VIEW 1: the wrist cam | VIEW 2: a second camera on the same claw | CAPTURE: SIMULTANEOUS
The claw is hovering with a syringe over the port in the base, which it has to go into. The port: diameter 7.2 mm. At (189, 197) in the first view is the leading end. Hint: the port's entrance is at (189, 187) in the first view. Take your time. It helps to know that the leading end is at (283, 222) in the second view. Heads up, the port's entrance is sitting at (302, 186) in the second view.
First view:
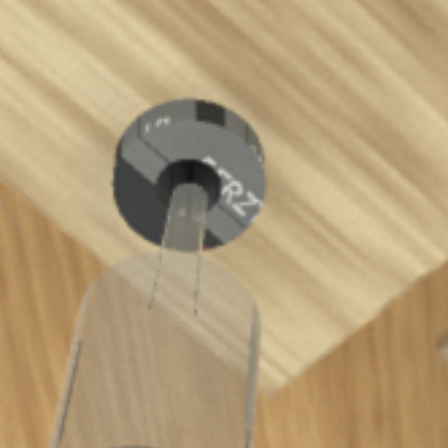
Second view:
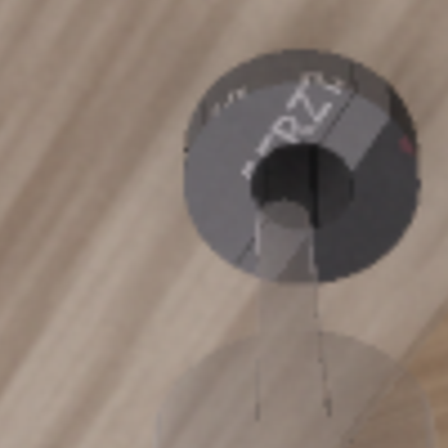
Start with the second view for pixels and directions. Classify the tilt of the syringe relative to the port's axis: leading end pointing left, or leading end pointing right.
Left
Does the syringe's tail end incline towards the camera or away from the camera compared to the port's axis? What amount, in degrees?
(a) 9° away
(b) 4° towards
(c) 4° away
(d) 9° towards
c
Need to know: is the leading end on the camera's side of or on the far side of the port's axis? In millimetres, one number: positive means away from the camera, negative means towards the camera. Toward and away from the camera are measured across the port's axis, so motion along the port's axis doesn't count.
+0.2
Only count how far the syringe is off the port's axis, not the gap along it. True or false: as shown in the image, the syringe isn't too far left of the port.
False
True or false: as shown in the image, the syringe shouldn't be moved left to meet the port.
True
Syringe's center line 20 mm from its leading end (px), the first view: (172, 308)
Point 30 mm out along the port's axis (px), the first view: (184, 352)
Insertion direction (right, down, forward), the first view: [0.01, -0.54, 0.84]
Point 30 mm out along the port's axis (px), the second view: (305, 444)
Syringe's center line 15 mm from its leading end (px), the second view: (290, 358)
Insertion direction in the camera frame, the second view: [-0.07, -0.57, 0.82]
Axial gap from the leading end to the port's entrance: 4.3 mm
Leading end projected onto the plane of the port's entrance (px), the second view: (283, 189)
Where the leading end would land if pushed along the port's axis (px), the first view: (190, 176)
